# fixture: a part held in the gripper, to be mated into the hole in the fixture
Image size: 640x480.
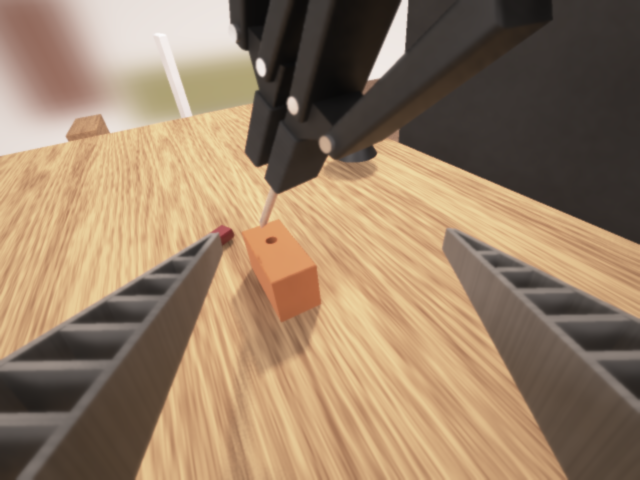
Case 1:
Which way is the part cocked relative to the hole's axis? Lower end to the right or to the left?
Left
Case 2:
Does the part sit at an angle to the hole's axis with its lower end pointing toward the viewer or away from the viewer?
Away
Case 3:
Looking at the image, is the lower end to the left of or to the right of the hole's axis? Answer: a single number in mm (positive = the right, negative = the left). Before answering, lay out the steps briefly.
Lower end at [261, 228], hole at [271, 240]
Gap along the axis ≈ 10.9 mm
Pushed straight in, it lands at [265, 243]
Its miss has a component of 6.9 px to the left
Scale that way ≈ 1.72 px/mm
Offset = 6.9 / 1.72 = 4.0 mm
Answer: -4.0
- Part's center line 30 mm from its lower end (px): [271, 198]
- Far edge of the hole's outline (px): [270, 236]
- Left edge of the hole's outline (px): [265, 241]
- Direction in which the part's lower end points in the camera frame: [-0.32, 0.45, 0.83]
